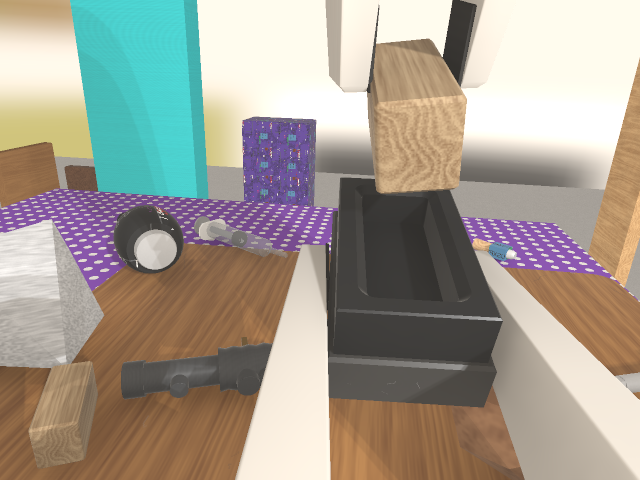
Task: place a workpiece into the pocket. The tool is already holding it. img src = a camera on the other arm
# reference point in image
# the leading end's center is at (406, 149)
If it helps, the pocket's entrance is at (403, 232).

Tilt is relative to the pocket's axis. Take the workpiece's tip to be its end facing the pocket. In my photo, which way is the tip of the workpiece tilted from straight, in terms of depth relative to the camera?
Away from the camera
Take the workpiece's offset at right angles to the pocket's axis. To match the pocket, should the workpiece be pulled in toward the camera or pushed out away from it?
Pulled in
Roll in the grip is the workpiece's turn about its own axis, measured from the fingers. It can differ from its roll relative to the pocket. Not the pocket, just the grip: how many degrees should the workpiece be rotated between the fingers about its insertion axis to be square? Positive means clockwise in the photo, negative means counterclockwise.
-15.3°
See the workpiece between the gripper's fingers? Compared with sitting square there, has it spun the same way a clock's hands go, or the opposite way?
It has spun the same way as a clock's hands, by 15.3°.
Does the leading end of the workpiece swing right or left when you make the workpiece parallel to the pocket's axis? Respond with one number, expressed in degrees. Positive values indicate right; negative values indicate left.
-6.7
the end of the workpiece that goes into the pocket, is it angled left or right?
right
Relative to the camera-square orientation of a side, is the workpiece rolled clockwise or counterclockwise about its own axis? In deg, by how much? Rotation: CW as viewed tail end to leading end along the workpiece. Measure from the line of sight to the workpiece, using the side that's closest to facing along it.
counterclockwise, 6.6°
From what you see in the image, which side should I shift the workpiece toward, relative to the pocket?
The right
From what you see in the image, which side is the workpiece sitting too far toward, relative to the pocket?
The left
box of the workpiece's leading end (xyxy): [371, 114, 454, 194]
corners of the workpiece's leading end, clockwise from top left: (371, 119), (426, 114), (454, 189), (380, 194)
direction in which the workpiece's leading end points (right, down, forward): [0.10, 0.79, 0.61]
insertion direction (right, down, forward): [-0.03, 0.82, 0.56]
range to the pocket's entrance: 10.7 cm
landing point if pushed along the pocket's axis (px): (399, 195)
